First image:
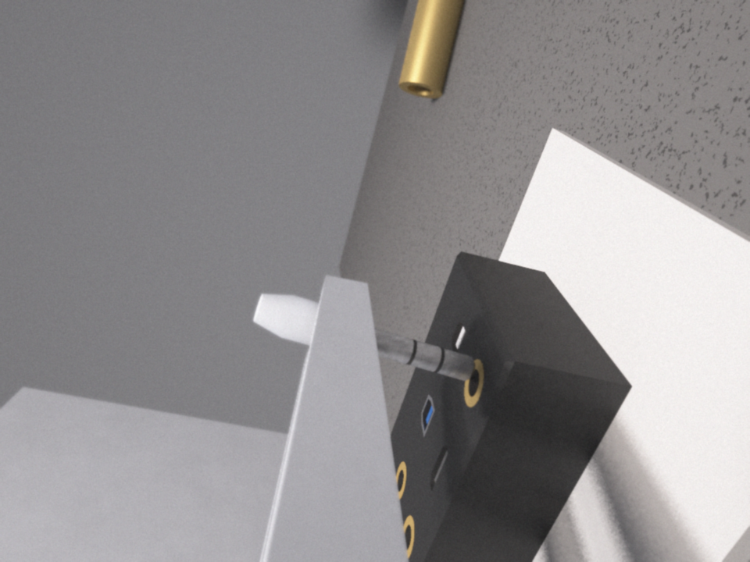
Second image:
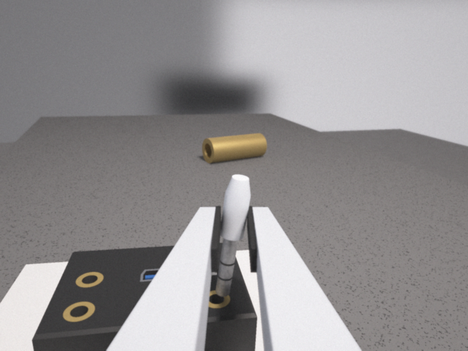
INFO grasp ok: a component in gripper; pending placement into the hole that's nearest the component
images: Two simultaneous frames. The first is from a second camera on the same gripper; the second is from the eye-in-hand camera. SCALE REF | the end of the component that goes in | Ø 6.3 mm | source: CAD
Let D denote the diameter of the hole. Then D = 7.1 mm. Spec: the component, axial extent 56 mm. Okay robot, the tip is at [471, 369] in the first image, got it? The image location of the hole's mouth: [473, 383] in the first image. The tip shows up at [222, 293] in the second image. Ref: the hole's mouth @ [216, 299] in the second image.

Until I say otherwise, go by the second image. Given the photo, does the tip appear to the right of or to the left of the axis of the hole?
Right
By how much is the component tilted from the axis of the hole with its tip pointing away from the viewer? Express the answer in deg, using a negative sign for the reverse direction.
+1
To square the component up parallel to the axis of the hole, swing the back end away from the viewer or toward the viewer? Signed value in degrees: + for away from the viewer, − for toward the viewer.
+1
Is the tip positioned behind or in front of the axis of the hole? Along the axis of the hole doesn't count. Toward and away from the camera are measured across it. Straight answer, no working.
Behind
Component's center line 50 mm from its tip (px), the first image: [281, 314]
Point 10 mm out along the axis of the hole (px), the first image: [436, 375]
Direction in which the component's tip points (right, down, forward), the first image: [0.93, 0.29, 0.23]
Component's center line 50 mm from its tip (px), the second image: [238, 190]
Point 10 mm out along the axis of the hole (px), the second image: [216, 279]
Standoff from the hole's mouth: 1.5 mm
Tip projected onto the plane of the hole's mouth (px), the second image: [222, 296]
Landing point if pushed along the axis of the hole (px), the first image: [476, 370]
